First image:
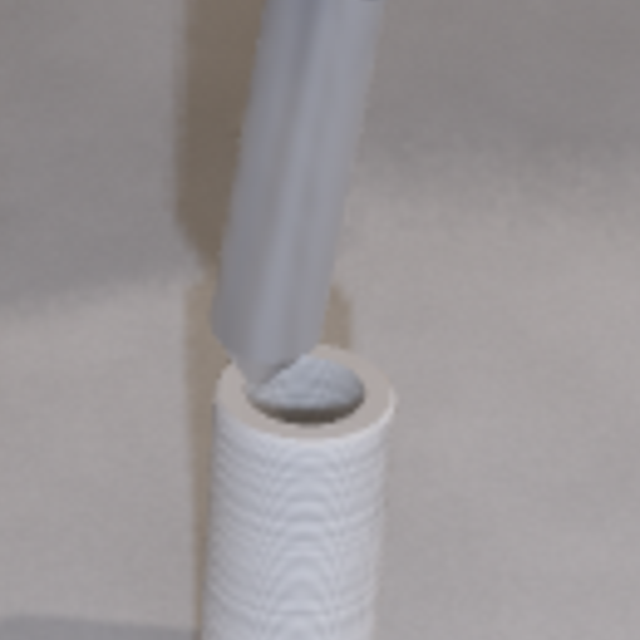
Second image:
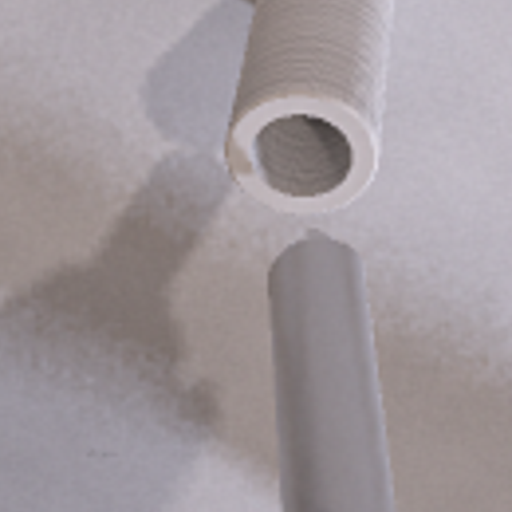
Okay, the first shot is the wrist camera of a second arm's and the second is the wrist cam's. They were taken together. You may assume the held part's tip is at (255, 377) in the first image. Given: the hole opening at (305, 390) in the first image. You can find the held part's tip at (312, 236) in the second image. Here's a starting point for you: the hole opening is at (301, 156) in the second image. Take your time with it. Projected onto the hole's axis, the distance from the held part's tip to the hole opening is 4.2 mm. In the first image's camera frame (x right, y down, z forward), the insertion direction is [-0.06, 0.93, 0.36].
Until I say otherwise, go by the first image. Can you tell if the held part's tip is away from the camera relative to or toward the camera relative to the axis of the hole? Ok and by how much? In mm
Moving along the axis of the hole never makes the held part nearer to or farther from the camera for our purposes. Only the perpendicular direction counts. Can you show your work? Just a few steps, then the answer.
The first image: tip at (255, 377), hole at (305, 390)
The second image: tip at (312, 236), hole at (301, 156)
Let g be the gap along the axis, d the offset away from the first image's camera, and s the offset to the right in the first image
s ≈ -4.1 mm
In the first image it looks 0.8 mm out along the axis: 0.84 g + 0.55 d = 0.8
In the second image it looks 2.3 mm across the axis (right is positive): -0.87 d + 0.49 s = 2.3
Solving: g = 4.2 mm, d = -5.0 mm
Final answer: 5.0 mm toward
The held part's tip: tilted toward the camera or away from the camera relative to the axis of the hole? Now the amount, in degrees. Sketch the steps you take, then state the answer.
If it were straight, the held part would be seen about 57° from end-on
It's seen about 50° from end-on
Its back end leans 57 - 50 = 7° toward the camera, so its tip points away from the camera
Final answer: 7 deg away
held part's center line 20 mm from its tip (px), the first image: (291, 182)
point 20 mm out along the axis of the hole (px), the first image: (318, 179)
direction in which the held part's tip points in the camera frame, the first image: [-0.16, 0.87, 0.47]
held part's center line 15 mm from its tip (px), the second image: (323, 351)
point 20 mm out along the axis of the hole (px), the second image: (278, 304)
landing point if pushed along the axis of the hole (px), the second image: (316, 207)
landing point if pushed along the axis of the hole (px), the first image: (252, 421)
